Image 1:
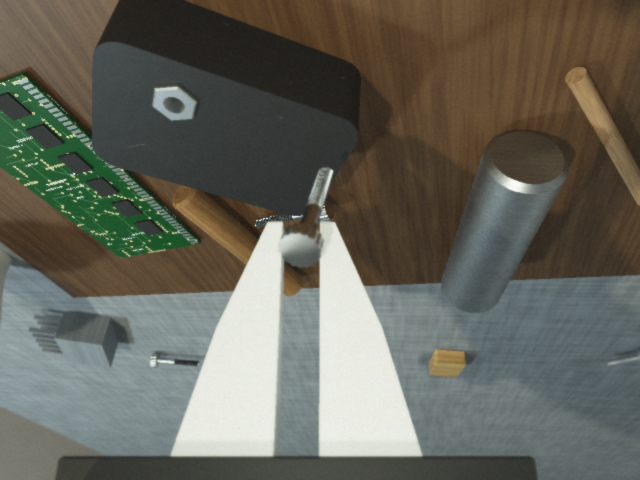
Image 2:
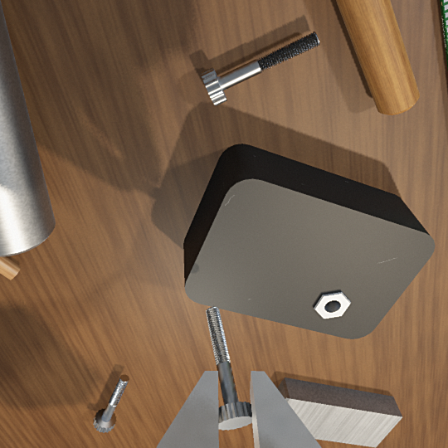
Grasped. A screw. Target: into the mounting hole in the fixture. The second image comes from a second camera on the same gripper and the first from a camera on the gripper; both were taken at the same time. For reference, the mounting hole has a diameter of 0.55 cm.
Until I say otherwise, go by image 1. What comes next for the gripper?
Swing the screw's back end 11° right and 15° away from the camera, pivoting on its tip. Shift the screw 41 mm left and 1 mm toward the camera. Then slide it straight in.
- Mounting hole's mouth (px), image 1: (174, 105)
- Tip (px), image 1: (326, 172)
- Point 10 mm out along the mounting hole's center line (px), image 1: (164, 133)
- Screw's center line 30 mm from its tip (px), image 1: (301, 246)
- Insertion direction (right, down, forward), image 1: [0.07, -0.83, 0.55]
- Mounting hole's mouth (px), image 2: (332, 306)
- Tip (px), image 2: (212, 309)
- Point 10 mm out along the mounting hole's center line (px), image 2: (341, 329)
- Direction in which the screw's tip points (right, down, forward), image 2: [-0.18, -0.76, 0.62]
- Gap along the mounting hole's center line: 10 mm
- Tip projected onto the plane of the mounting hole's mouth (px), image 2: (210, 286)
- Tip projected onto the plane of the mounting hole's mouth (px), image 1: (328, 143)
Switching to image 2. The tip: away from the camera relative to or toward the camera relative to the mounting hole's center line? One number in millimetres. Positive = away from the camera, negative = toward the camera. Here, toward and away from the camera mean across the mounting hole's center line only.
-21
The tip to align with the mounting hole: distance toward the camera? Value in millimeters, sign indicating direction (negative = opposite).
-21
